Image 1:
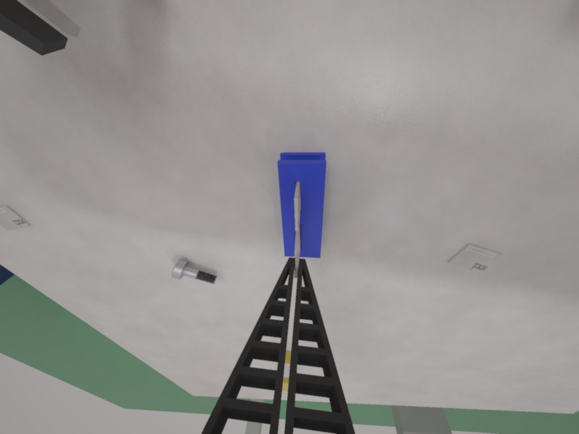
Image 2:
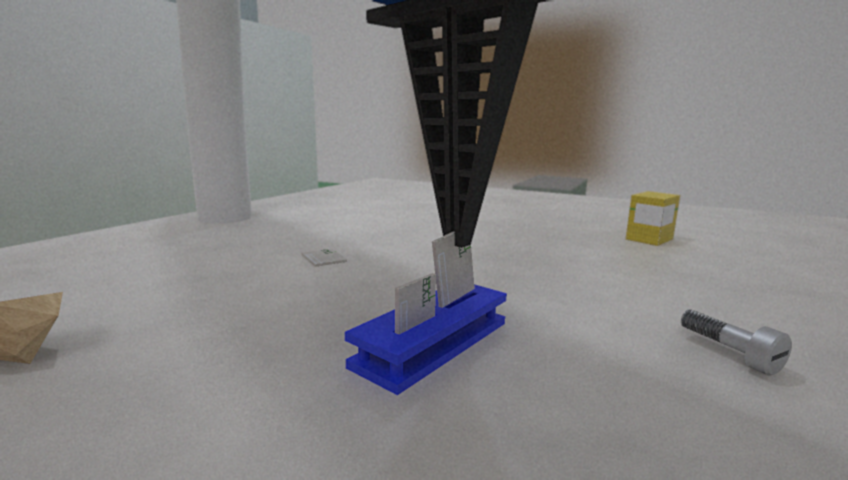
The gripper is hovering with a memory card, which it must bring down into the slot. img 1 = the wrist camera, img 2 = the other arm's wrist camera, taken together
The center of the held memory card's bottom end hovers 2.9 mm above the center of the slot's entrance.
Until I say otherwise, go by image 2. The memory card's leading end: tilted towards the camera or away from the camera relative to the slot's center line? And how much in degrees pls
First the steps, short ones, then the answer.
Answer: Leading end at (457, 297)
30 mm back along its center line: (451, 237)
If it were straight, that would be at (459, 236)
The difference has a component of 1.0 px towards the camera
At about 0.55 px/mm, that's 1.0 / 0.55 = 1.8 mm
Its back end leans asin(1.8 / 30) = 3° that way, so its leading end points away from the camera
Answer: Away, 3°
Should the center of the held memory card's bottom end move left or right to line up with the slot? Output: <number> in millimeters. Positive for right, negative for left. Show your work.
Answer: Leading end at (457, 297), slot at (461, 299)
Gap along the axis ≈ 2.9 mm
Pushed straight in, it lands at (457, 303)
Its miss has a component of 4.0 px left
Scale that way ≈ 2.09 px/mm
Offset = 4.0 / 2.09 = 1.9 mm
Answer: 1.9
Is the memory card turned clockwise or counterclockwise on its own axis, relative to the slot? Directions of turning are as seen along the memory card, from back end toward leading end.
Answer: Clockwise
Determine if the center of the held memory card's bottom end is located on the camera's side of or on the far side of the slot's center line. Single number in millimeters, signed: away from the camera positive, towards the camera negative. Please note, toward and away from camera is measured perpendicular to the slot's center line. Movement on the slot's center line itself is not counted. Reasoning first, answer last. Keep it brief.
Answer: Image 2: leading end at (457, 297), slot at (461, 299)
Image 1: leading end at (297, 234), slot at (299, 236)
Let g be the gap along the axis, d the offset away from image 2's camera, and s the offset to the right in image 2
s ≈ -1.9 mm
In image 2 it looks 0.8 mm out along the axis: 0.92 g + 0.38 d = 0.8
In image 1 it looks -1.5 mm across the axis (right is positive): 0.63 d - 0.78 s = -1.5
Solving: g = 2.8 mm, d = -4.7 mm
Answer: -4.7
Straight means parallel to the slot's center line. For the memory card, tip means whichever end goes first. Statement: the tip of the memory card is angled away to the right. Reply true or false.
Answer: true
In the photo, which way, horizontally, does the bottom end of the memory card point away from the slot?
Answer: Right
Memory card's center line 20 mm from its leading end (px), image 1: (297, 251)
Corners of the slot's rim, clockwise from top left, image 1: (296, 224), (300, 224), (301, 248), (297, 248)
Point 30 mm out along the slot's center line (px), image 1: (296, 267)
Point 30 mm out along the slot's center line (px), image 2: (463, 239)
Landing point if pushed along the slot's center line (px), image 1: (297, 231)
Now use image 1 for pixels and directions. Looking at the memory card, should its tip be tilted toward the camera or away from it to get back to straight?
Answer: toward
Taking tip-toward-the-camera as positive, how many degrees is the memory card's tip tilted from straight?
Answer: -7 degrees
